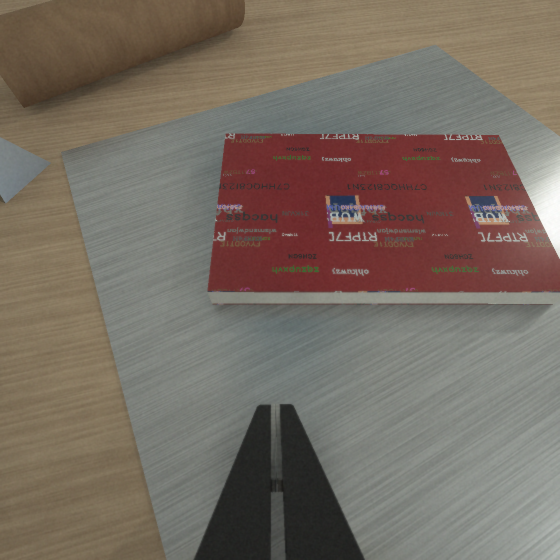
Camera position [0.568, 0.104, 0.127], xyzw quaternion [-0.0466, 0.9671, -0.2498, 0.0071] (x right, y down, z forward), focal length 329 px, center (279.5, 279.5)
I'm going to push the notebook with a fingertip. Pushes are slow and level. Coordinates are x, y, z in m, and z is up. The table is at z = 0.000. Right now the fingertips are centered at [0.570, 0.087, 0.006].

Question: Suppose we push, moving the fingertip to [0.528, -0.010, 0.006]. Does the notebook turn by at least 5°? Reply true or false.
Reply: false
